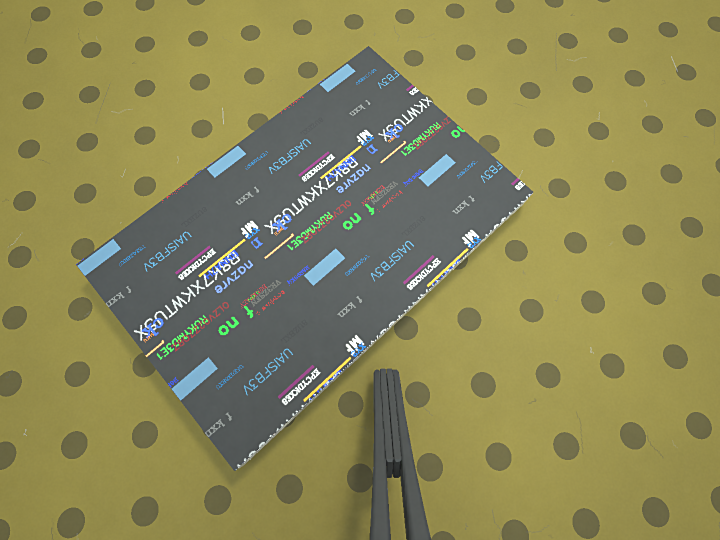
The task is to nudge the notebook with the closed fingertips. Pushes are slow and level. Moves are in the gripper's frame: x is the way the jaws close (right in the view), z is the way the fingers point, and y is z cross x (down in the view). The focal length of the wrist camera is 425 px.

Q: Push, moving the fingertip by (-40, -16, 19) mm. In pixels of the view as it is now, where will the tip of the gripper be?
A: (276, 308)

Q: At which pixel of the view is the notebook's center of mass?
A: (312, 233)

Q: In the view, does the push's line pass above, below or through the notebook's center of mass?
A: Below it

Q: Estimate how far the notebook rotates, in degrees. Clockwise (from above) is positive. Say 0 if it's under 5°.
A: 21
